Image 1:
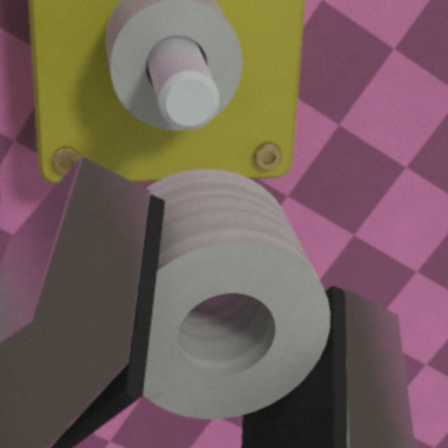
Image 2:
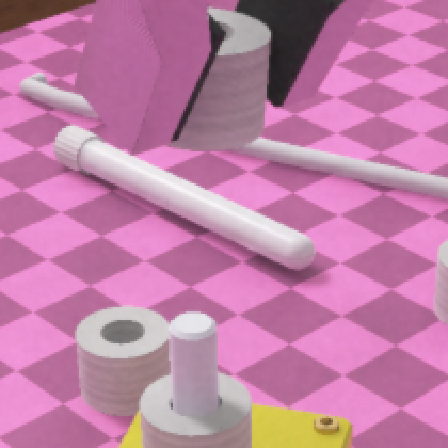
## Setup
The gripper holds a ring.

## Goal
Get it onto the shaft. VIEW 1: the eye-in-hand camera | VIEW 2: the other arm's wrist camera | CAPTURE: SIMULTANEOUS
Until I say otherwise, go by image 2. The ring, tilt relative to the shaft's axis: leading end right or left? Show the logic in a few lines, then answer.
Leading end at (199, 125)
10 mm back along its center line: (201, 70)
If it were straight, that would be at (197, 70)
The difference has a component of 4.4 px right
At about 5.87 px/mm, that's 4.4 / 5.87 = 0.7 mm
Its tail end leans asin(0.7 / 10) = 4° that way, so its leading end points left
=> left
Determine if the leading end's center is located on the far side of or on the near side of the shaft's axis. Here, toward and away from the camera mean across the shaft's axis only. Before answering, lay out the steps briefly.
Image 2: leading end at (199, 125), shaft at (192, 322)
Image 1: leading end at (198, 254), shaft at (190, 102)
Let g be the gap along the axis, d the offset away from image 2's camera, and s the offset to the right in image 2
s ≈ 2.4 mm
In image 2 it looks 34.3 mm out along the axis: 0.84 g + 0.54 d = 34.3
In image 1 it looks -5.3 mm across the axis (right is positive): 1.0 d - 0.05 s = -5.3
Solving: g = 44.2 mm, d = -5.2 mm
=> near side
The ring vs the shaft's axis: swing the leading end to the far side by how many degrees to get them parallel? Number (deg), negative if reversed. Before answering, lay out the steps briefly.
If it were straight, the ring would be seen about 65° from end-on
It's seen about 67° from end-on
Its tail end leans 67 - 65 = 2° to the far side, so its leading end points to the near side
=> 2
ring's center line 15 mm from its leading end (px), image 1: (222, 325)
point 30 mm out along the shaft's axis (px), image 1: (217, 177)
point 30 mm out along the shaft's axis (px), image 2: (187, 184)
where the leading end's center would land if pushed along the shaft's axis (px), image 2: (205, 336)
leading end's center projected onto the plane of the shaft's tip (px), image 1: (162, 127)
